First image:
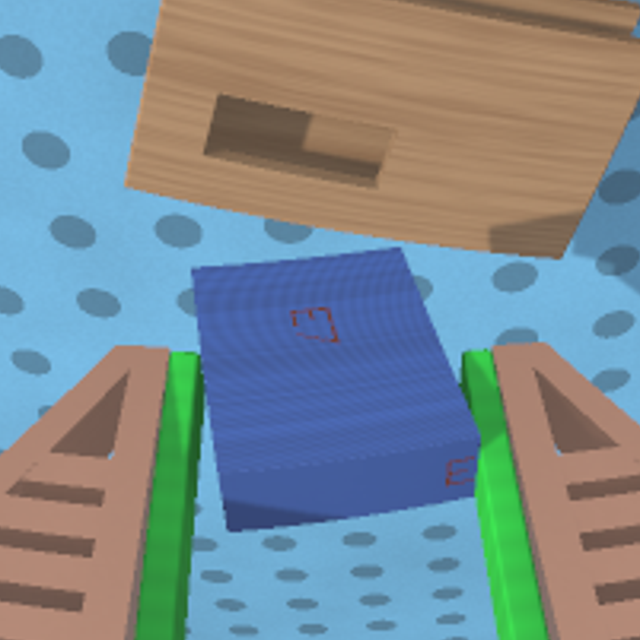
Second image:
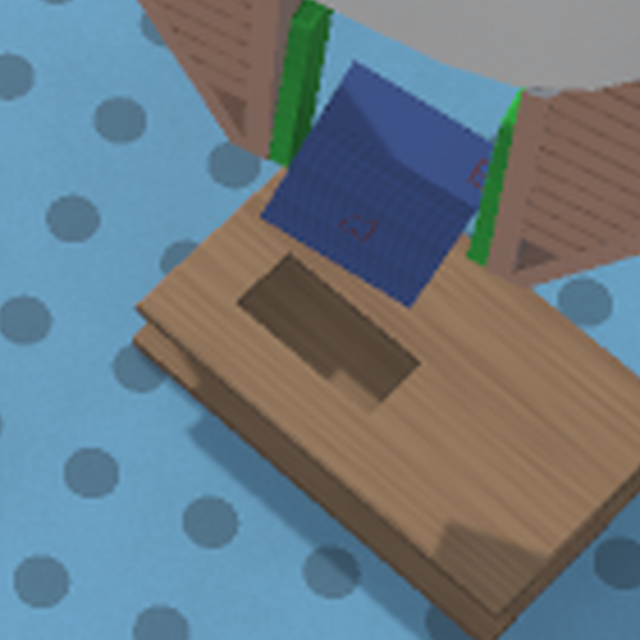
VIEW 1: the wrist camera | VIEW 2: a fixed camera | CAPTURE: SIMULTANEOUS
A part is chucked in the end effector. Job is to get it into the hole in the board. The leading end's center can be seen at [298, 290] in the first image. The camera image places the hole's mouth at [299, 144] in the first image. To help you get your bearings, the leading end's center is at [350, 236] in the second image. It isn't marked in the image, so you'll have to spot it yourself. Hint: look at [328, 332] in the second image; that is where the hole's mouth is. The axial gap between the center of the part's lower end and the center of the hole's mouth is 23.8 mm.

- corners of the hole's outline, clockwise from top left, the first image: [218, 93], [399, 129], [377, 189], [202, 155]
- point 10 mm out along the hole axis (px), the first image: [298, 201]
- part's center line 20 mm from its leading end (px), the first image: [340, 445]
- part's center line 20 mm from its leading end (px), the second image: [402, 154]
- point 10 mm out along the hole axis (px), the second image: [336, 294]
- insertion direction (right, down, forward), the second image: [0.04, 0.53, 0.85]
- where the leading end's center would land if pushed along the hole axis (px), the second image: [331, 329]
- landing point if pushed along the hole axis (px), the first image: [301, 140]
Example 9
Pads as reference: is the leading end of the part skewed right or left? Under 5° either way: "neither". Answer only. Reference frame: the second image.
left
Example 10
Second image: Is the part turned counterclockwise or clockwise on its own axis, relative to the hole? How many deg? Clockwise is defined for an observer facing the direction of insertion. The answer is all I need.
counterclockwise, 14°
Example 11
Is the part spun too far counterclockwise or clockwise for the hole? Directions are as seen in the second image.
Counterclockwise
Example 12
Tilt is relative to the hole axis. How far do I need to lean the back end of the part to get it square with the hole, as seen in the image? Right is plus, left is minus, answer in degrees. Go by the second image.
-11°
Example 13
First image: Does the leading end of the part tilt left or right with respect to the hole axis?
left
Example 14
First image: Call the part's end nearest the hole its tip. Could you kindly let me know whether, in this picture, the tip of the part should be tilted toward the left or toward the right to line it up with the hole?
The tip should be tilted toward the right.
